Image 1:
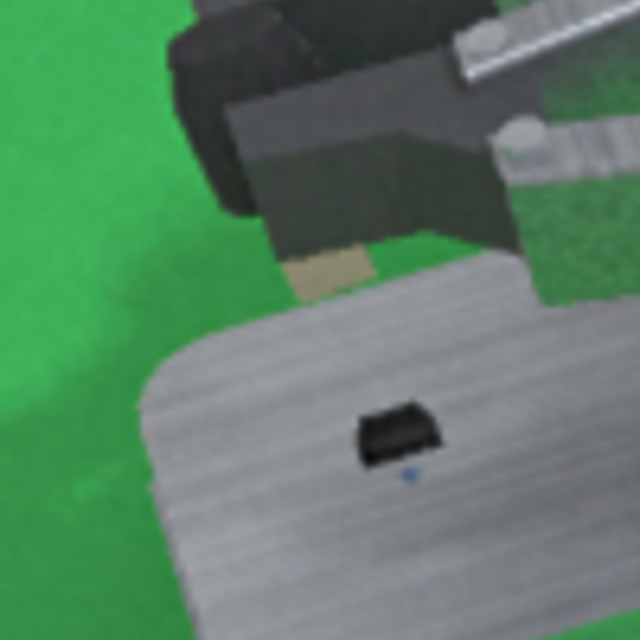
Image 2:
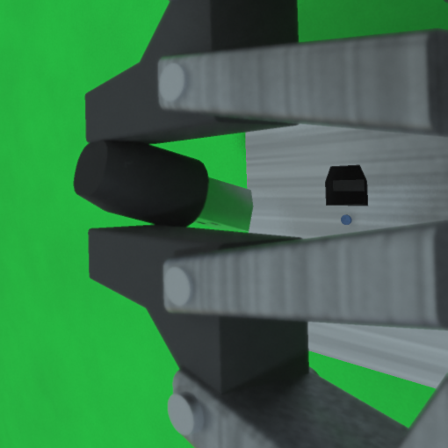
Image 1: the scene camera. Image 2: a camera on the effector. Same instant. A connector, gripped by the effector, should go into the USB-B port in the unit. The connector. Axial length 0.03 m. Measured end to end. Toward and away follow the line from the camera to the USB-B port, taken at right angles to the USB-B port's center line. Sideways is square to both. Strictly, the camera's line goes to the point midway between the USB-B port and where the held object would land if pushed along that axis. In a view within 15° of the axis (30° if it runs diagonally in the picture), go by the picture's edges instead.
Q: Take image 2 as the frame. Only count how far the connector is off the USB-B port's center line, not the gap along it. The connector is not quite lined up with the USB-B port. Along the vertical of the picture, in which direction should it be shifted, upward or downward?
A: Upward
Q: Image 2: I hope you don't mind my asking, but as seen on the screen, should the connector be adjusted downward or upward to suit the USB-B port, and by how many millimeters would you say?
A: Upward, 3.9 mm
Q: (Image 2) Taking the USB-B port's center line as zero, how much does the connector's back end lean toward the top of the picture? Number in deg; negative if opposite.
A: 15
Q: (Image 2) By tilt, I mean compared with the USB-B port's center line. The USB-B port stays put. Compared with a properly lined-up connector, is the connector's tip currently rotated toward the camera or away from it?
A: The tip is rotated 6° toward the camera.
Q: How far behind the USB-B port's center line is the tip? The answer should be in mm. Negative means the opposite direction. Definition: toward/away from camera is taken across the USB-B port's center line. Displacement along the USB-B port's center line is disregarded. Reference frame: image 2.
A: 1.2
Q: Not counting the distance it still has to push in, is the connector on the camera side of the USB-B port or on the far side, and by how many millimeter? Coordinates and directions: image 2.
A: On the far side, 1.2 mm.
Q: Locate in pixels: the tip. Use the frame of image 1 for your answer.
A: [334, 276]
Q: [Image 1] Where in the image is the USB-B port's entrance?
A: [396, 433]
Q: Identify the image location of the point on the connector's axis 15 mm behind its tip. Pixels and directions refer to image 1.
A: [278, 155]
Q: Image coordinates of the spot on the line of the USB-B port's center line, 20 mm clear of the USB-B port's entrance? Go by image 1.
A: [353, 302]
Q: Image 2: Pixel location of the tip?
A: [237, 210]
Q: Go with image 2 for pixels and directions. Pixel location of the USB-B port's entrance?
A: [345, 185]
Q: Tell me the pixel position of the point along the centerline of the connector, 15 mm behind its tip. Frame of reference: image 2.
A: [166, 190]
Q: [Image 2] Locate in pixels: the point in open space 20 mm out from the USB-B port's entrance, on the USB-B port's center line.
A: [273, 187]
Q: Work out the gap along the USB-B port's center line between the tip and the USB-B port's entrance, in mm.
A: 28.0
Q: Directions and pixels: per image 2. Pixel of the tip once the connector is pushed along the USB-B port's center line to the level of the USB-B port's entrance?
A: [341, 205]
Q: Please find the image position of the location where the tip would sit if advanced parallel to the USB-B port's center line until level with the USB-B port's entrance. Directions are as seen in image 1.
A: [394, 461]
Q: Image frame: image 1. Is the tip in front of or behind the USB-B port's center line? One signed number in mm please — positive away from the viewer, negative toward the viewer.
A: -3.9
